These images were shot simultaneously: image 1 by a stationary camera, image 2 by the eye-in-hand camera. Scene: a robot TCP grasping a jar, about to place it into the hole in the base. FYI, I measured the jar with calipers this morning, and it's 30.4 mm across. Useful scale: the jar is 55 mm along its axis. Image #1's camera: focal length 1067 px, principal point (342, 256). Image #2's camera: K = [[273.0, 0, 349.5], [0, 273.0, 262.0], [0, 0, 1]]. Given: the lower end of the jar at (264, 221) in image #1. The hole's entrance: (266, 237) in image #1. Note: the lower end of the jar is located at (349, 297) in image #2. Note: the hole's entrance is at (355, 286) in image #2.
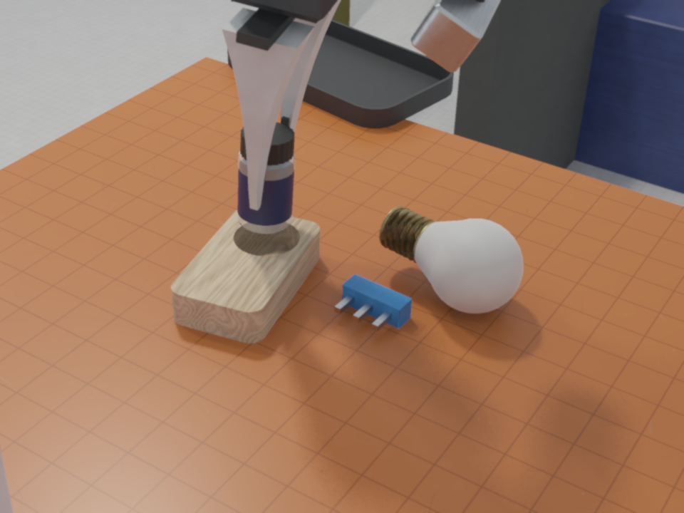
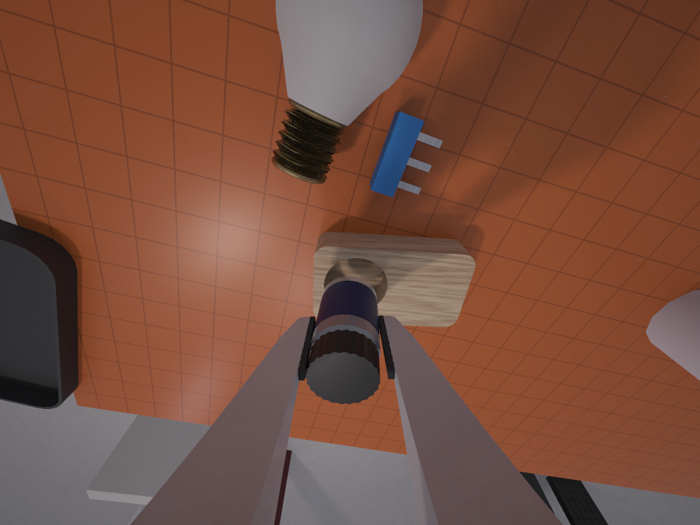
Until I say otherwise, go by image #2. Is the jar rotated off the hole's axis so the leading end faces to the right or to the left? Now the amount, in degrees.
right, 3°
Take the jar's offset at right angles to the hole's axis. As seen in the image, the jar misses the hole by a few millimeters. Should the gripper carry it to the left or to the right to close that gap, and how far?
To the right, 3.6 mm
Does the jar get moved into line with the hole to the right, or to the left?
right
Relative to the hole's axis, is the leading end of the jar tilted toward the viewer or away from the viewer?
away
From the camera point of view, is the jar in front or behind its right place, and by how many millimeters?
Behind, 2.4 mm
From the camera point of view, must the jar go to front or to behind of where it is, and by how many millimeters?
To front, 2.4 mm
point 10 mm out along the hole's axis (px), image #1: (266, 222)
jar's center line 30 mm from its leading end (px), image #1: (266, 174)
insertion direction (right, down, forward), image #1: [-0.02, 0.82, 0.58]
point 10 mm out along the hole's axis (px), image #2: (356, 296)
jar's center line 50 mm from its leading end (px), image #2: (343, 369)
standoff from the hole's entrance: 7.8 mm
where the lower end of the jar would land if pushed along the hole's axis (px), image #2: (349, 289)
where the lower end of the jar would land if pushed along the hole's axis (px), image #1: (264, 233)
